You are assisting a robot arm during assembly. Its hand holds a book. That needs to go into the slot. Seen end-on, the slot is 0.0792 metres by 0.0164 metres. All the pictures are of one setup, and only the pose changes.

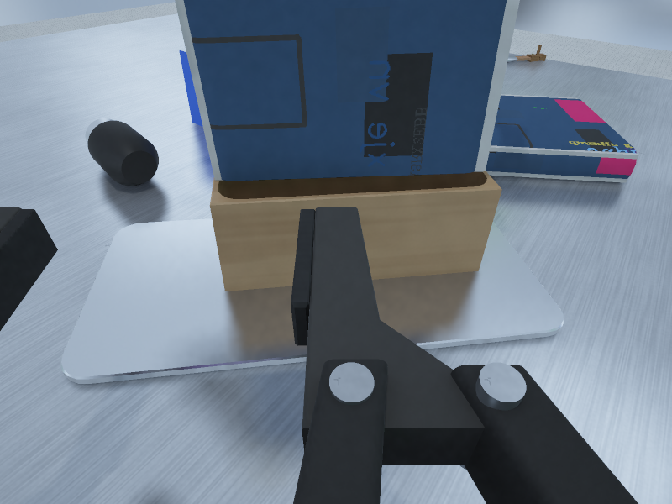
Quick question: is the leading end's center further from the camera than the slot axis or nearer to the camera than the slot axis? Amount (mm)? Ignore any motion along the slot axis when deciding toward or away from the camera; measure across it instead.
4 mm further
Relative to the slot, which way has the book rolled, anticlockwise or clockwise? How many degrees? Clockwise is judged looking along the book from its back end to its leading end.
7 deg clockwise
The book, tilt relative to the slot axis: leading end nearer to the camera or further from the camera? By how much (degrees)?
1 deg further

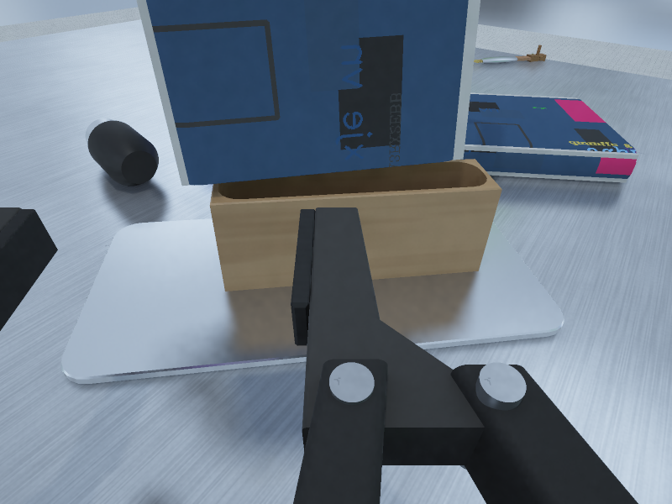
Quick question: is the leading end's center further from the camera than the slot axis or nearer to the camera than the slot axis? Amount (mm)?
1 mm nearer
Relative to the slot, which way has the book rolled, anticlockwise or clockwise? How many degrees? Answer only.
0 deg
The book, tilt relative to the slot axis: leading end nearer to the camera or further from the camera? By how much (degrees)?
6 deg nearer

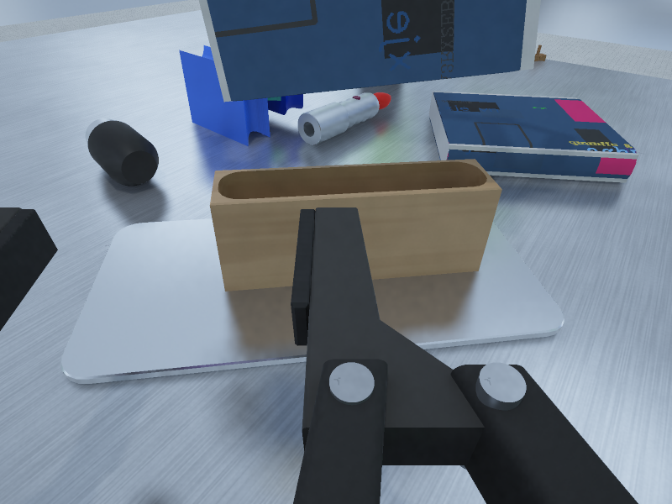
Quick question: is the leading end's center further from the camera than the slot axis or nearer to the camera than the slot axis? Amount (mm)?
4 mm further
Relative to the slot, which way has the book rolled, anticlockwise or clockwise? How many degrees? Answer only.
14 deg clockwise
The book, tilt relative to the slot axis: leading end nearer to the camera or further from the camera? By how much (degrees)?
5 deg nearer

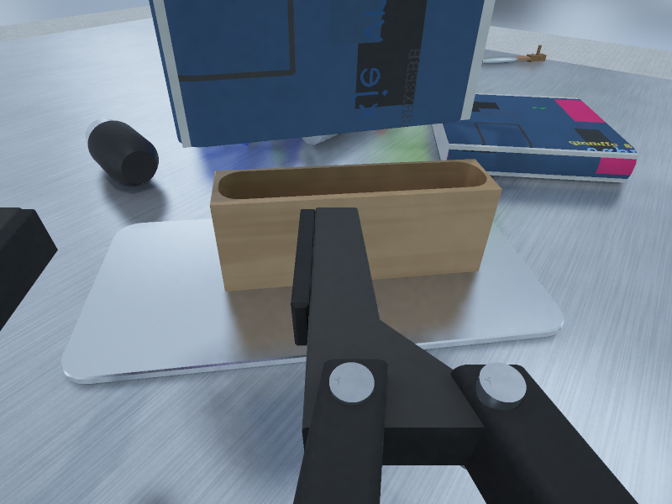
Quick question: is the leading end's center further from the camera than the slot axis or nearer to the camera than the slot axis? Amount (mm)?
0 mm
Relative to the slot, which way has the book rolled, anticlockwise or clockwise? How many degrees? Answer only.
9 deg anticlockwise
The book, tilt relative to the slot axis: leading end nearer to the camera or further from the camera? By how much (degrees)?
0 deg

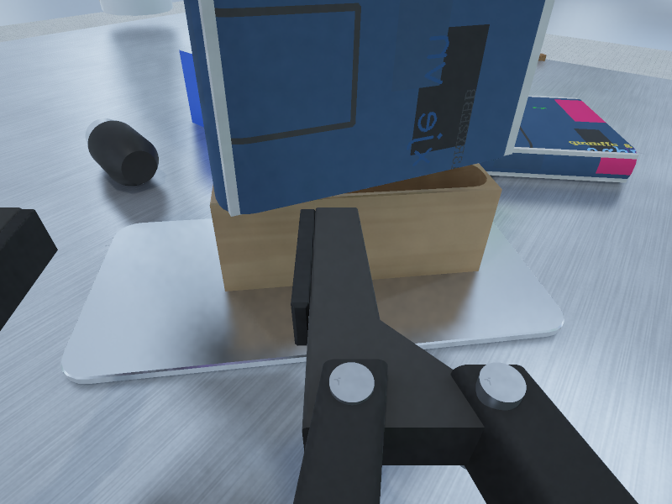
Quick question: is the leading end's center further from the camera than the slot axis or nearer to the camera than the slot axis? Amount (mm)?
16 mm nearer
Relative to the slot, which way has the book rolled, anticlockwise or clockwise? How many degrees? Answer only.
18 deg anticlockwise
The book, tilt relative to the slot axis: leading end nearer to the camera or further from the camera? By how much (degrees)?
1 deg nearer

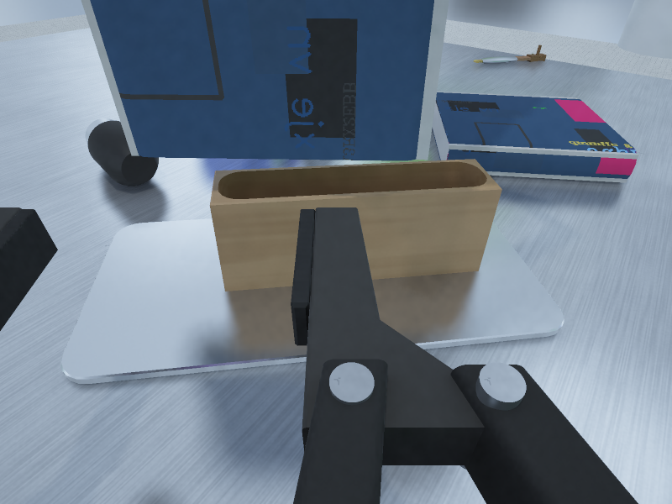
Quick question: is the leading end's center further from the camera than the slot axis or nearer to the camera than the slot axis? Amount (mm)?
3 mm nearer
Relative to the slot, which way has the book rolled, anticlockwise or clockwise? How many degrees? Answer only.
11 deg clockwise
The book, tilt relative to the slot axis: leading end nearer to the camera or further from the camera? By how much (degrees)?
1 deg further

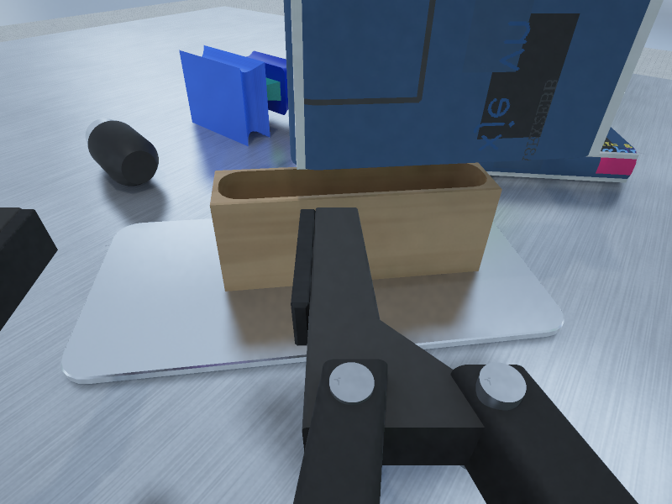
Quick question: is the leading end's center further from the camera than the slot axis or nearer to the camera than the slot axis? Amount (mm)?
6 mm nearer
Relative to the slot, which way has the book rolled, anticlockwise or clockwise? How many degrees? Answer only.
0 deg
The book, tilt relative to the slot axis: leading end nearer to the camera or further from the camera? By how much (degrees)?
0 deg

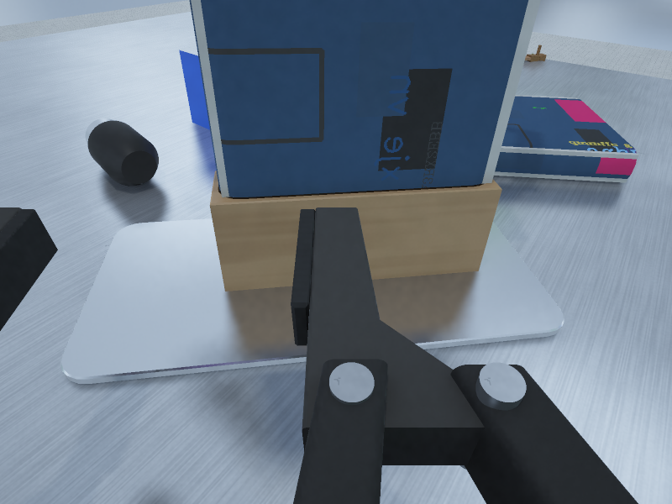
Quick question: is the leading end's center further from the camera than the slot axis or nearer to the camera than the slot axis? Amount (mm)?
0 mm
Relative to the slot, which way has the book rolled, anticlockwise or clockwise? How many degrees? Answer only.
0 deg
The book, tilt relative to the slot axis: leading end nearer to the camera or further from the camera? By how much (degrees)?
0 deg
